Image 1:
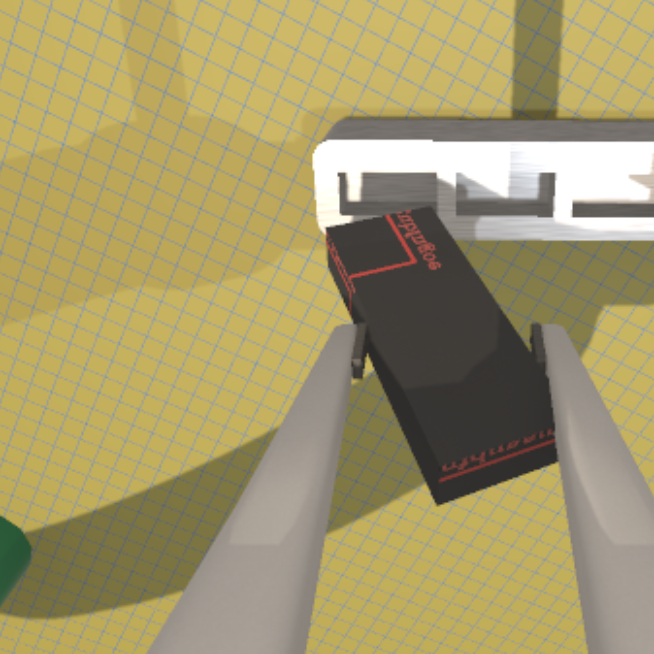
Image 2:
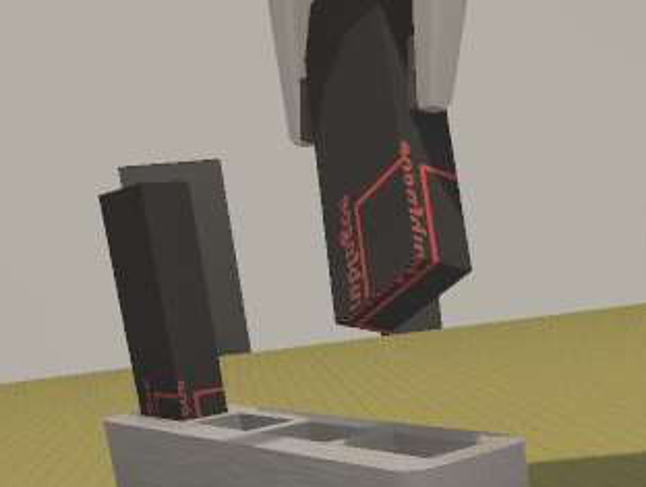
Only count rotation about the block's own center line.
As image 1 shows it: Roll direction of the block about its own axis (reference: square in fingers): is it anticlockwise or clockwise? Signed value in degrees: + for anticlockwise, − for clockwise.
-4
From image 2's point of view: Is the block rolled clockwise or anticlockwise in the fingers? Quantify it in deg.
Anticlockwise, 4°
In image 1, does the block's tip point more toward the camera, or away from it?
Away
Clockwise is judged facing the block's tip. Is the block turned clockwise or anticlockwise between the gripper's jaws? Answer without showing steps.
Anticlockwise
